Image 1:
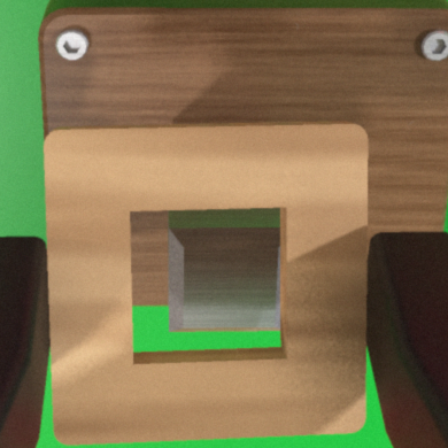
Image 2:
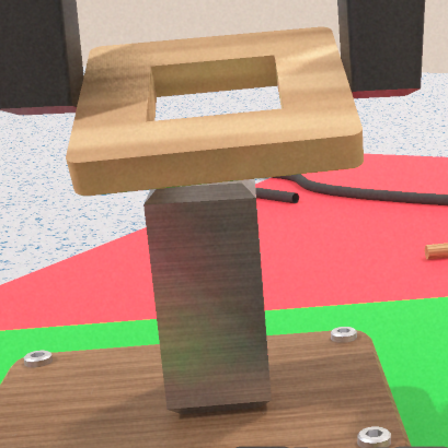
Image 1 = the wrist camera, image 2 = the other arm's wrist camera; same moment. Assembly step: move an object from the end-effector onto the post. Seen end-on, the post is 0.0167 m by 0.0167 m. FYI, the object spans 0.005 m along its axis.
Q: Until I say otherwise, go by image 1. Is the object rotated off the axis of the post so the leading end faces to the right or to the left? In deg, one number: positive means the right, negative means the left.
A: -4

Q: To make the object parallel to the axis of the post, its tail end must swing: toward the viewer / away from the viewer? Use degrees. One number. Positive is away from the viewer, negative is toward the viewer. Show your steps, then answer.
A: Leading end at [206, 276]
10 mm back along its center line: [213, 296]
If it were straight, that would be at [209, 322]
The difference has a component of 22.9 px toward the viewer
At about 7.35 px/mm, that's 22.9 / 7.35 = 3.1 mm
Its tail end leans asin(3.1 / 10) = 18° that way, so its leading end points away from the viewer
=> 18

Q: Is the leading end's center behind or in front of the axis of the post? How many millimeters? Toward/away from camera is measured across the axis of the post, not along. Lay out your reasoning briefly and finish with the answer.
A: Image 1: leading end at [206, 276], post at [230, 288]
Image 2: leading end at [218, 118], post at [201, 177]
Let g be the gap along the axis, d the offset away from image 1's camera, and s the offset to the right in image 1
s ≈ -3.0 mm
In image 1 it looks -1.8 mm out along the axis: 0.53 g + 0.85 d + 0.02 s = -1.8
In image 2 it looks 8.4 mm out along the axis: 0.98 g + 0.19 d - 0.01 s = 8.4
Solving: g = 10.2 mm, d = -8.4 mm
=> In front, 8.4 mm
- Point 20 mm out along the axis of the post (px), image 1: [240, 377]
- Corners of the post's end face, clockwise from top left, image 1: [183, 248], [278, 247], [274, 327], [183, 327]
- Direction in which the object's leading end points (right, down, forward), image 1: [-0.08, -0.13, 0.99]
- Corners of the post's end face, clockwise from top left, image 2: [163, 172], [241, 167], [241, 182], [156, 188]
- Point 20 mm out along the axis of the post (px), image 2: [188, 46]
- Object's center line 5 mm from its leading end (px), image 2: [214, 86]
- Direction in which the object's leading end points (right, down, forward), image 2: [0.03, 0.80, 0.61]
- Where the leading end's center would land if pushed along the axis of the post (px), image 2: [224, 186]
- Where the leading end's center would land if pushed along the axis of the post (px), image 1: [203, 237]

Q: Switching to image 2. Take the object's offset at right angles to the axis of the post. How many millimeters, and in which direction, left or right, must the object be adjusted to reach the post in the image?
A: 3.4 mm, left

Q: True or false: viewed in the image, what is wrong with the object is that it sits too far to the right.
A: True
